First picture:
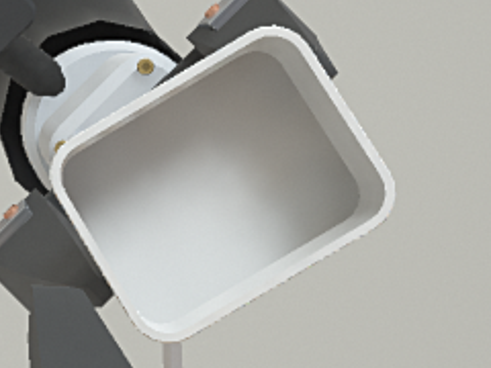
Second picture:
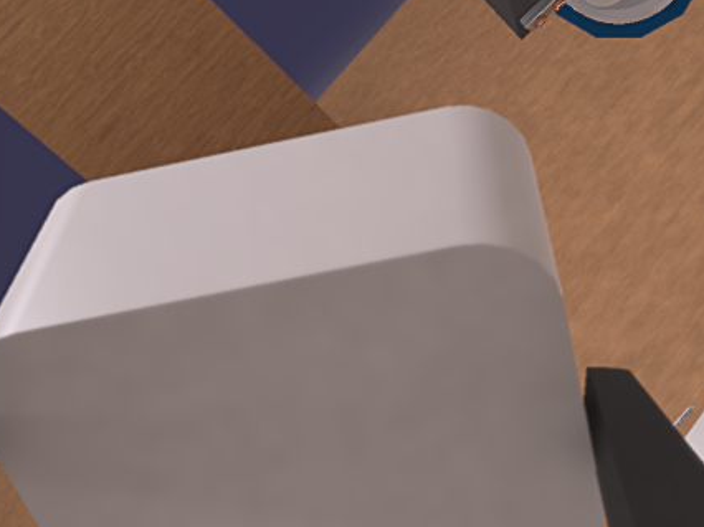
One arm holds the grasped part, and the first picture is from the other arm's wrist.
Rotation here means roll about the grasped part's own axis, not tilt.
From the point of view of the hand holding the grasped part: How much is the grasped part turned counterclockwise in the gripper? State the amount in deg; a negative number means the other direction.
14
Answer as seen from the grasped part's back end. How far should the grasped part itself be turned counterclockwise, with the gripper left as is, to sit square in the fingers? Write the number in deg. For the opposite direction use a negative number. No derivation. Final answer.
-14
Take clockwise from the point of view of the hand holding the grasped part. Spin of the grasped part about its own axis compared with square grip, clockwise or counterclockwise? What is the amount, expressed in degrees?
14° counterclockwise
